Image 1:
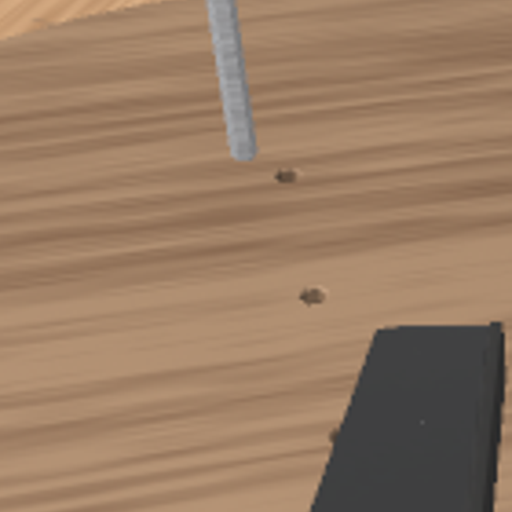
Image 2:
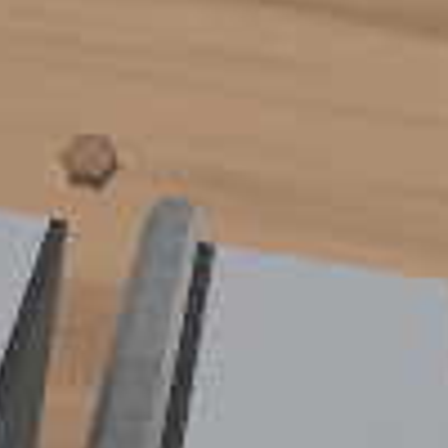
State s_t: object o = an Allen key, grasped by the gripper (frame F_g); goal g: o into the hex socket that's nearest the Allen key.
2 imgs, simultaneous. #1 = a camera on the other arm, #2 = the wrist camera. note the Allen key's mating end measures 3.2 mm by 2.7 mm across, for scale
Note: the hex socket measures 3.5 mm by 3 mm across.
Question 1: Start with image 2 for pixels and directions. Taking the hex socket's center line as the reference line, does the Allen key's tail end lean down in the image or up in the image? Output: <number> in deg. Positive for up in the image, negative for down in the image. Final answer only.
0
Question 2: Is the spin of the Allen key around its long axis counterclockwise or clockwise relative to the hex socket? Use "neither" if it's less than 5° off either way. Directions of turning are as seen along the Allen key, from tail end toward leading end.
neither
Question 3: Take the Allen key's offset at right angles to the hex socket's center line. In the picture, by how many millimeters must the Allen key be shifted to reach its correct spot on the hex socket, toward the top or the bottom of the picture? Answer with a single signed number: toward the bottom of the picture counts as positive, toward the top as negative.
+2.3 mm
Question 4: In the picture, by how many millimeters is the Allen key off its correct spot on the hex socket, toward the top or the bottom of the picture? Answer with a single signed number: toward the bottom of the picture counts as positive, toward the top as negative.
-2.3 mm
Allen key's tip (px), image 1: (244, 155)
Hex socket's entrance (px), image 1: (314, 295)
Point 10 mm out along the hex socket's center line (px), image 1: (306, 235)
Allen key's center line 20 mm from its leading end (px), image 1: (221, 7)
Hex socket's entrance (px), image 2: (86, 162)
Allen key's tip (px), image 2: (175, 224)
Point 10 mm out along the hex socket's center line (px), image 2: (72, 199)
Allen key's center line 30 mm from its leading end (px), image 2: (140, 382)
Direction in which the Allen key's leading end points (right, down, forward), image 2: [0.09, -0.07, 0.99]
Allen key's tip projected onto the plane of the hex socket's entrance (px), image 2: (197, 126)
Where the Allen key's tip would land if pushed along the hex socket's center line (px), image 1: (269, 317)
